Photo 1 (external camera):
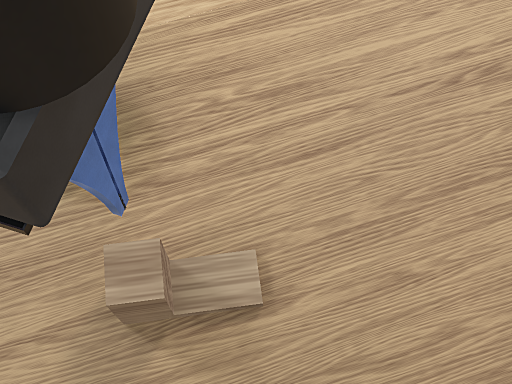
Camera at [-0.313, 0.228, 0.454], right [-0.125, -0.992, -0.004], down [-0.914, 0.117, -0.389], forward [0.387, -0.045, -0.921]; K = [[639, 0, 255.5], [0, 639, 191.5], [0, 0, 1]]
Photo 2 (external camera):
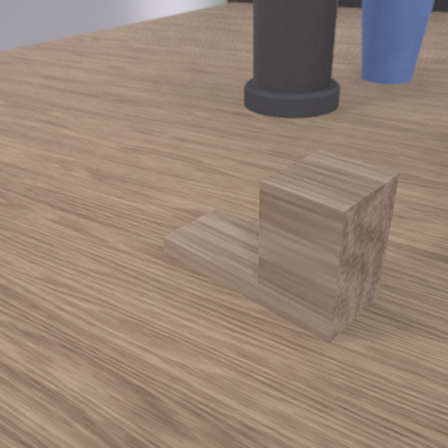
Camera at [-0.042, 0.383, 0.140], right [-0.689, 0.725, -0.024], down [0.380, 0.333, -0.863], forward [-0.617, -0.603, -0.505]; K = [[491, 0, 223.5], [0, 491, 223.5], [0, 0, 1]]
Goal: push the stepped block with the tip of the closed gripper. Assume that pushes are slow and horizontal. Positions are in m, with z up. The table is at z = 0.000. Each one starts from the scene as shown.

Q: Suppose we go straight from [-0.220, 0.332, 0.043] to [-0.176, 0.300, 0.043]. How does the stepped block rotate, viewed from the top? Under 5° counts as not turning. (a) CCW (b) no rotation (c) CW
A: c

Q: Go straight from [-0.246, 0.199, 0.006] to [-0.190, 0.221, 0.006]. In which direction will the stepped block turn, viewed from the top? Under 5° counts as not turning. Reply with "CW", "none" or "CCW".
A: CCW

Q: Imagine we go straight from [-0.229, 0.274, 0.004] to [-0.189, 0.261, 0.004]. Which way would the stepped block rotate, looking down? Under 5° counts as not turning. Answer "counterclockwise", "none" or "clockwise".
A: counterclockwise

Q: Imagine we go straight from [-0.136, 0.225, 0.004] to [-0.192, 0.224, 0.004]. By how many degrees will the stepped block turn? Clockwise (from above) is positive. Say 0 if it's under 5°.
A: 19

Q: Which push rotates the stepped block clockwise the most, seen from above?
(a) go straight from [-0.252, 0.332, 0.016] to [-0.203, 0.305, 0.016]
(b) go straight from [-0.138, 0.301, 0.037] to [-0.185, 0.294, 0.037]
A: (a)

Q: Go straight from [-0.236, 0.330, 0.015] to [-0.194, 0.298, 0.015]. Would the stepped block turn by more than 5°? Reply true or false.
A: true

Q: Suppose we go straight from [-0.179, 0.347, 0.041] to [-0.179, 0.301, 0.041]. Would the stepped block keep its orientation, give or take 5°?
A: No
